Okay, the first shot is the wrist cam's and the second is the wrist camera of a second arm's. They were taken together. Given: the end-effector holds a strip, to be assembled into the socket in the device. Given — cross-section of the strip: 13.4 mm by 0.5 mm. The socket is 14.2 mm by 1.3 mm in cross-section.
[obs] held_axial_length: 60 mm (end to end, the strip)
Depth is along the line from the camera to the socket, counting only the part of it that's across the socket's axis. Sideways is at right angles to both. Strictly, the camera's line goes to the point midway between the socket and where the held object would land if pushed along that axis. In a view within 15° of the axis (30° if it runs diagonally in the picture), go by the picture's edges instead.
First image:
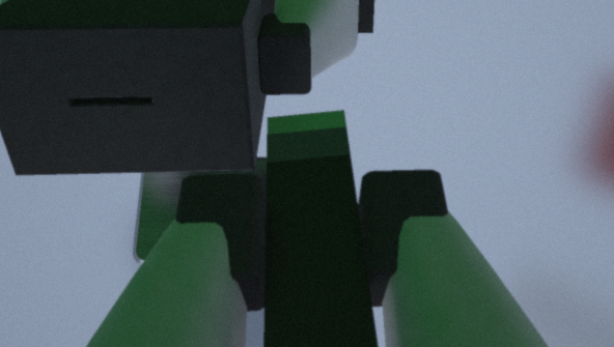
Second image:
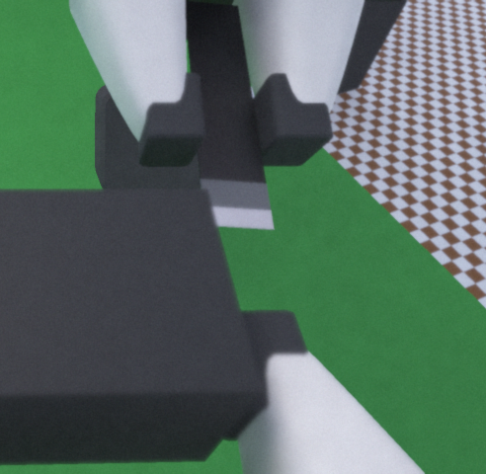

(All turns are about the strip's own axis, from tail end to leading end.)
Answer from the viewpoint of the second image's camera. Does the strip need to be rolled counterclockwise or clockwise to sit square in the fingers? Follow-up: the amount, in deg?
4° counterclockwise
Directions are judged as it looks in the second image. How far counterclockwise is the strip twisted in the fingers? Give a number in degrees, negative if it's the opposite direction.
-4
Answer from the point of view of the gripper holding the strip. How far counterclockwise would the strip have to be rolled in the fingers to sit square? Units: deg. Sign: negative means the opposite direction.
-4
